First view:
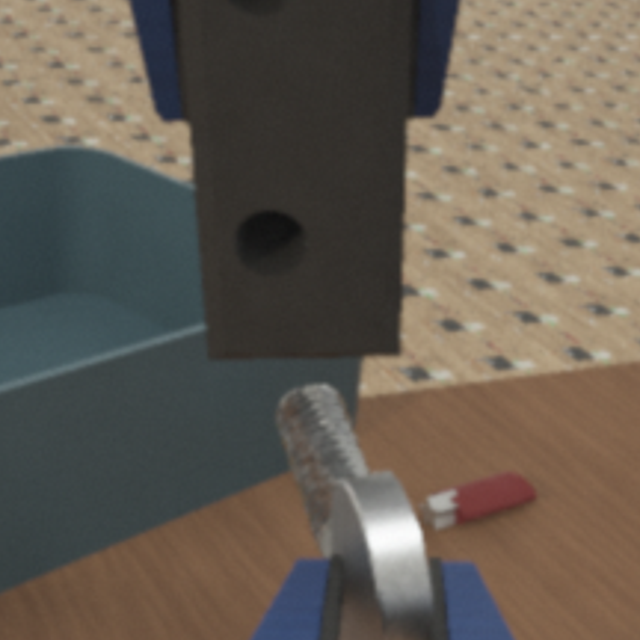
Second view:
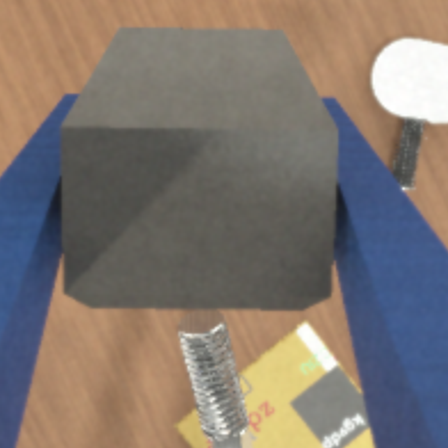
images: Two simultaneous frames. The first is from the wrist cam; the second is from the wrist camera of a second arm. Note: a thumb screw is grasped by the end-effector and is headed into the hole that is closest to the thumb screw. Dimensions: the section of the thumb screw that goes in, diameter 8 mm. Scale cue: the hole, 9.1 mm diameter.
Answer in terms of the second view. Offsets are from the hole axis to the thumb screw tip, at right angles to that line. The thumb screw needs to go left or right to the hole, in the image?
Left
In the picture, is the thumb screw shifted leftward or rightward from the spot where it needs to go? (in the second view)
It's shifted rightward.
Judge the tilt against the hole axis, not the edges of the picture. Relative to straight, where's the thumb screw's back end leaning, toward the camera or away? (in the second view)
It's leaning away from the camera.
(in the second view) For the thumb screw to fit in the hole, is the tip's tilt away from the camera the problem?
No
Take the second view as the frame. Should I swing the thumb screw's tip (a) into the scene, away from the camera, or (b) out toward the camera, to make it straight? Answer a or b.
a
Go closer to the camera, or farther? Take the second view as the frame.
Closer.
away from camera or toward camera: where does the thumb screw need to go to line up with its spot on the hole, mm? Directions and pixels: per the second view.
toward camera, 6.6 mm
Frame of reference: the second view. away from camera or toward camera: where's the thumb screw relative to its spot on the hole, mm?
away from camera, 6.6 mm
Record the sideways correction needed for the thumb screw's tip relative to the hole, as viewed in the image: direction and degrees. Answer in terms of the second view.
Right, 12.5°
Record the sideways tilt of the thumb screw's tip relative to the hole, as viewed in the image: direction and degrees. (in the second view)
Left, 12.5°
